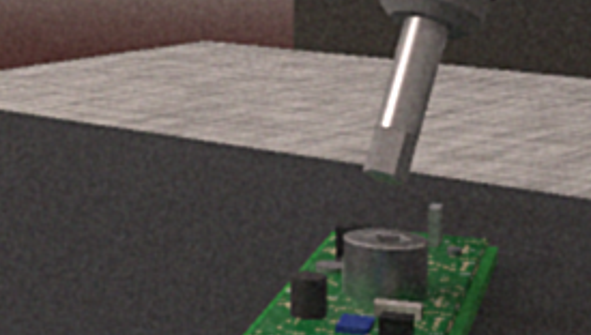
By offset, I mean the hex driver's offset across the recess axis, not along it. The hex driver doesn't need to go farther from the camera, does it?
Yes, it does.
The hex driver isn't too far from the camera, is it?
No, it isn't.
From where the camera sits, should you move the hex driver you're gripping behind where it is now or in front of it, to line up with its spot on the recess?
Behind
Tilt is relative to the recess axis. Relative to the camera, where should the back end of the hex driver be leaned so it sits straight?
Toward the camera
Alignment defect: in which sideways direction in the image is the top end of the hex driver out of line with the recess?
Right
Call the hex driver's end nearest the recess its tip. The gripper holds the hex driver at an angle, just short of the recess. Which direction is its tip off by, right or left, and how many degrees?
Left, 14 degrees
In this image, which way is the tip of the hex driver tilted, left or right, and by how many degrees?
Left, 14 degrees
